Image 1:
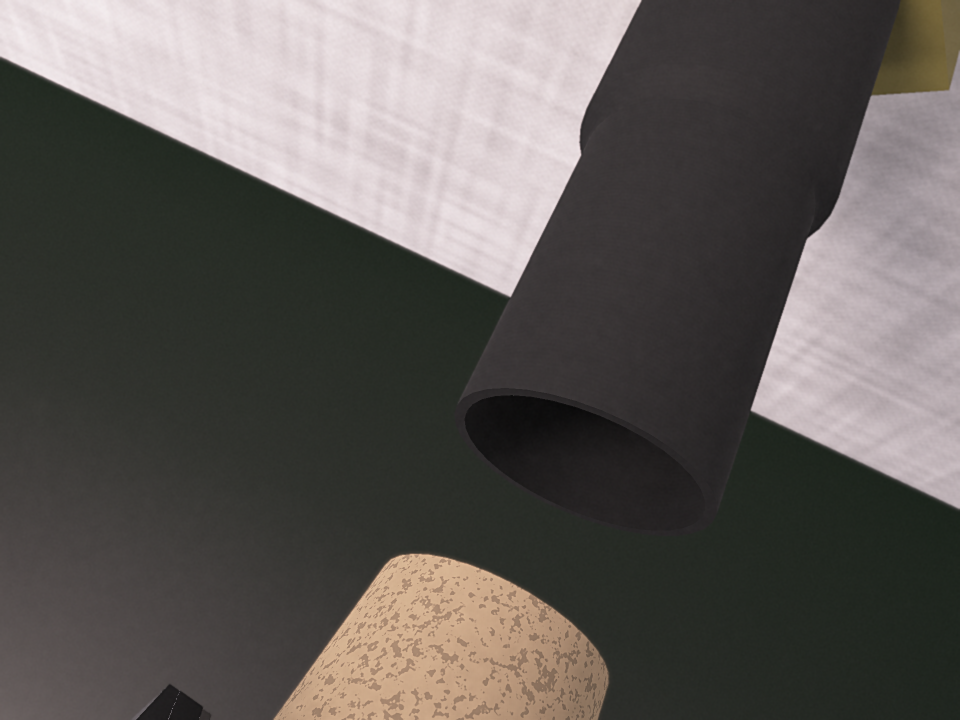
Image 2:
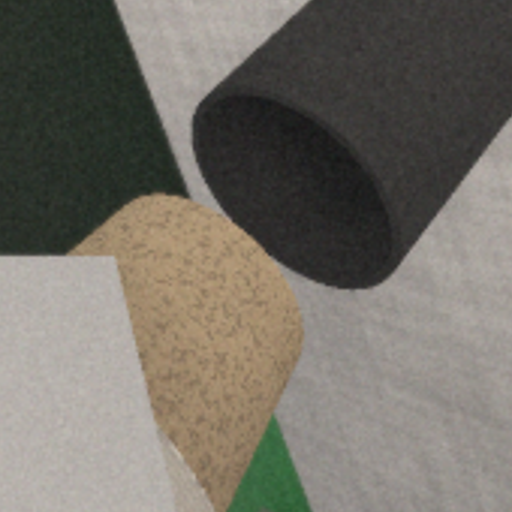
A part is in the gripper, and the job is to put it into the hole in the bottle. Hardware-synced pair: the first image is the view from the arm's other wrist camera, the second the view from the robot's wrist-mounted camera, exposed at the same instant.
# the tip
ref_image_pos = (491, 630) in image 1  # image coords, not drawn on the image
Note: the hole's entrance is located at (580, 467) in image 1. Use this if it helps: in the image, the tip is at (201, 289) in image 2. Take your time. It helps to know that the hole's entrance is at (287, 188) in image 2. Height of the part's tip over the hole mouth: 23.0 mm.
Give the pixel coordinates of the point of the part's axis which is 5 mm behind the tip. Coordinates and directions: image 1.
(470, 671)
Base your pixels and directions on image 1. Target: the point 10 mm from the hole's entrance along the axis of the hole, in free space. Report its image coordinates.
(550, 540)
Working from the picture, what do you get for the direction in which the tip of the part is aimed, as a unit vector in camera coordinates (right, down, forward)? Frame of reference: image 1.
[0.44, -0.70, 0.57]
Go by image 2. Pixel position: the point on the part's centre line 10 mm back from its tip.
(158, 343)
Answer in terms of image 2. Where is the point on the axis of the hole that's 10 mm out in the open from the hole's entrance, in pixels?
(246, 233)
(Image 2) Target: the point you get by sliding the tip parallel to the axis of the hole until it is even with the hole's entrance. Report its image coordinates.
(302, 178)
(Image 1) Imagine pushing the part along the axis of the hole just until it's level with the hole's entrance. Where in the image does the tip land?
(567, 449)
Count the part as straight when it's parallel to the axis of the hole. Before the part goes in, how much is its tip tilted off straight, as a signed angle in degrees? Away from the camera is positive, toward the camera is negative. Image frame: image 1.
+9°
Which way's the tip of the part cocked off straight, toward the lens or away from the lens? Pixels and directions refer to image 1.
Away
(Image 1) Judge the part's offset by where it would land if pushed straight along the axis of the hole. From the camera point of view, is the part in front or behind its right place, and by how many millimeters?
In front, 4 mm
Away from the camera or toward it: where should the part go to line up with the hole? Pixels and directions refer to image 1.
Away from it
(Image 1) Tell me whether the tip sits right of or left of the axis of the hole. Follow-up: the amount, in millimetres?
Left, 2 mm
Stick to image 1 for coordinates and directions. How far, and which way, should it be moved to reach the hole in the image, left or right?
2 mm right
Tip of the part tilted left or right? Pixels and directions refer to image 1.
Right
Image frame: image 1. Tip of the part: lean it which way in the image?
Left
